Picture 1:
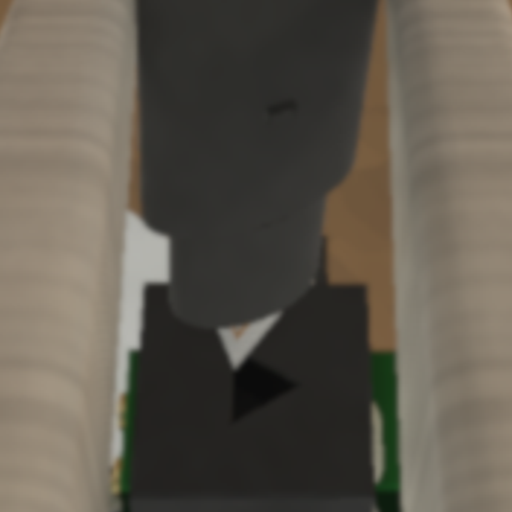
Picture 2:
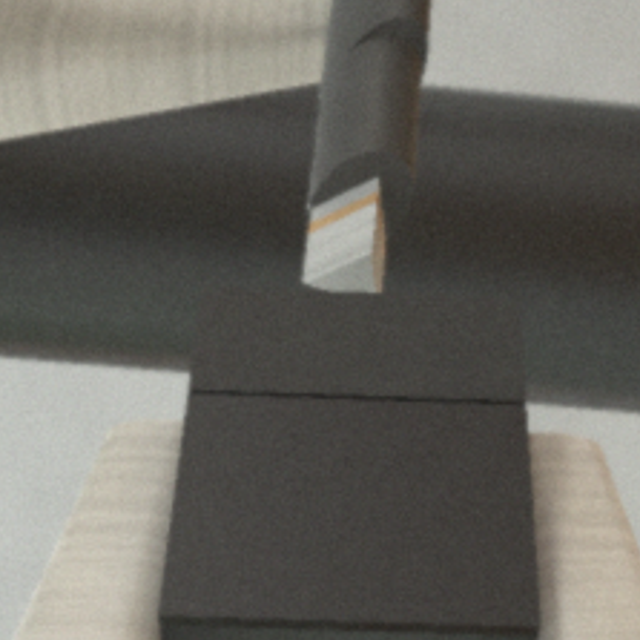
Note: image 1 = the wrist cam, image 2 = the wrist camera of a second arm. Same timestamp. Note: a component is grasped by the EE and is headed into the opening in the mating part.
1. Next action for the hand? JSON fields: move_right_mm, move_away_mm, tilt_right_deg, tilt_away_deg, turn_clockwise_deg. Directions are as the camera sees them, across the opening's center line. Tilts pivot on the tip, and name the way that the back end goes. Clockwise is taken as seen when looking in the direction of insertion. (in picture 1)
{"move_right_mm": 1.1, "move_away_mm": 0.7, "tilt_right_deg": -2, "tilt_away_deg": -2, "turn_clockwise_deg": 23}
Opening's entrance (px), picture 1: [254, 383]
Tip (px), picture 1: [241, 329]
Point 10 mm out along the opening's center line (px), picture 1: [255, 331]
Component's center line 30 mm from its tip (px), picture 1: [255, 108]
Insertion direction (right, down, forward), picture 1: [-0.04, 0.66, 0.75]
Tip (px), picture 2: [351, 282]
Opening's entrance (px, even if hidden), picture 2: [357, 399]
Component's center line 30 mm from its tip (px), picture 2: [377, 23]
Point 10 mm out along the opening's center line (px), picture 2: [361, 290]
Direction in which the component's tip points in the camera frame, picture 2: [-0.05, 0.77, -0.64]
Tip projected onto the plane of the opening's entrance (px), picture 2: [346, 409]
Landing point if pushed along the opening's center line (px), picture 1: [241, 391]

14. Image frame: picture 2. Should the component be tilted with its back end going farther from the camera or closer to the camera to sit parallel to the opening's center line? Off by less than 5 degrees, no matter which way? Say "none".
none

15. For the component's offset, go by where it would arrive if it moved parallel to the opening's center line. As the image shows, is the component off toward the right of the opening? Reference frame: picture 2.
No

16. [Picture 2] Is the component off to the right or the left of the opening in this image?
The left
